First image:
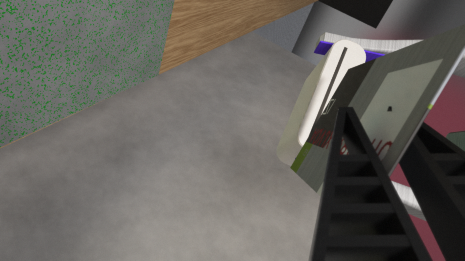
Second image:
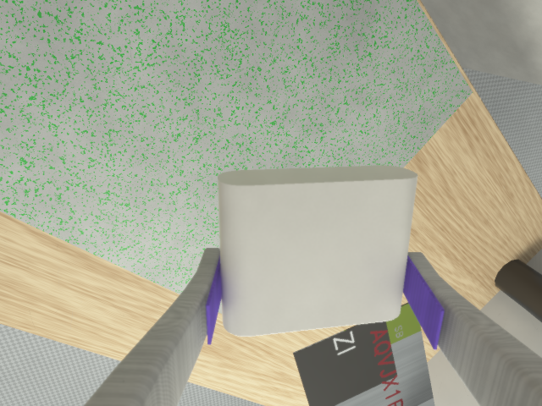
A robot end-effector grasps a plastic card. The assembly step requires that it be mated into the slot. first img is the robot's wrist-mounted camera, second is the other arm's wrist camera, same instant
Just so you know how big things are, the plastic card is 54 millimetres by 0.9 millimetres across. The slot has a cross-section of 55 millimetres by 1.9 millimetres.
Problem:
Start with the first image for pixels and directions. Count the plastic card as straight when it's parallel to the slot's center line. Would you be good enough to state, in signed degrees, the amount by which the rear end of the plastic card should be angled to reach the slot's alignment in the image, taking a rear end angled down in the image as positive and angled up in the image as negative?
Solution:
-15°
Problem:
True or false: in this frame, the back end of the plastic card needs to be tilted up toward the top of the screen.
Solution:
True
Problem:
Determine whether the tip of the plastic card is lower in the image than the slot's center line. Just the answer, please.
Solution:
yes
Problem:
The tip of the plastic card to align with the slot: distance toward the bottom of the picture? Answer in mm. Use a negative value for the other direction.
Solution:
-17.3
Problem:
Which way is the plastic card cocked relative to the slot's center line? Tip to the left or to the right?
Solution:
right
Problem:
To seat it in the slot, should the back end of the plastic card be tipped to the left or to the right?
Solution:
right
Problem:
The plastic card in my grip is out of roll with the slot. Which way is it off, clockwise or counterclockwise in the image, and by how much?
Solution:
Clockwise, by 5°.
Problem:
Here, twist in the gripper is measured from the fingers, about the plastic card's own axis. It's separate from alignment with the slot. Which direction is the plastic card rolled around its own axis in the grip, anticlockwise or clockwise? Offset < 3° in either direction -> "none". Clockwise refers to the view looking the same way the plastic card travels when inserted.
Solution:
clockwise
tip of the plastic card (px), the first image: (319, 119)
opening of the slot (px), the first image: (328, 91)
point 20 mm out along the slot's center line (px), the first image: (343, 77)
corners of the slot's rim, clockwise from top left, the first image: (344, 47), (347, 48), (311, 139), (307, 137)
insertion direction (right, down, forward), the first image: [-0.07, 0.22, 0.97]
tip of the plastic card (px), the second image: (356, 325)
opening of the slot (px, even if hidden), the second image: (310, 309)
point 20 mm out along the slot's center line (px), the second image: (307, 354)
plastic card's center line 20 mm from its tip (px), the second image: (365, 365)
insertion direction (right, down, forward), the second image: [0.01, -0.95, -0.31]
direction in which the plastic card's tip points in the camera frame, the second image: [-0.26, -0.91, -0.31]
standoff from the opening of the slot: 9.9 mm
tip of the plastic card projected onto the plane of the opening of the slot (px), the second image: (358, 303)
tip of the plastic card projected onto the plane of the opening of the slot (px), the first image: (313, 124)
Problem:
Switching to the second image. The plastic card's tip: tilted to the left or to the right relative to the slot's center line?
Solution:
left
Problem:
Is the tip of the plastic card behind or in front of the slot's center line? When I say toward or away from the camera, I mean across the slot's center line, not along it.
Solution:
behind
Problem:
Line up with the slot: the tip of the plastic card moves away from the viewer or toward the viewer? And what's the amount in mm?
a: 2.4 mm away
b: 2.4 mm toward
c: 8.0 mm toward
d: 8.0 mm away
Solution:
c
